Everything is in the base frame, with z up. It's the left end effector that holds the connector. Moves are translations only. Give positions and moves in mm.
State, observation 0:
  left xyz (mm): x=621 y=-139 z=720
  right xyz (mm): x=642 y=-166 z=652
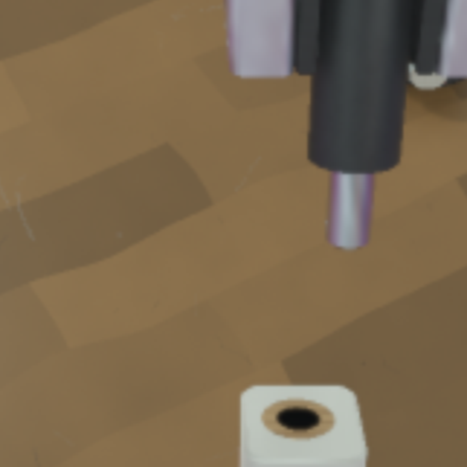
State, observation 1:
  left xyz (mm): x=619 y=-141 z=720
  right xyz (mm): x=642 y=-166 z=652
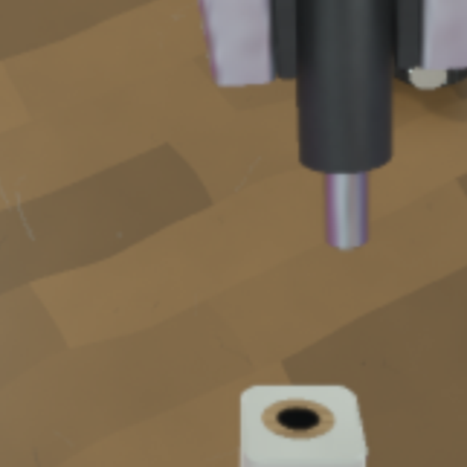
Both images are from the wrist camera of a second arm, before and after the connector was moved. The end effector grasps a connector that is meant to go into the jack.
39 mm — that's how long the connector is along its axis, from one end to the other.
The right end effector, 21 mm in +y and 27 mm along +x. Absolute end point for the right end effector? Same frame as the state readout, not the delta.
x=669 y=-145 z=652
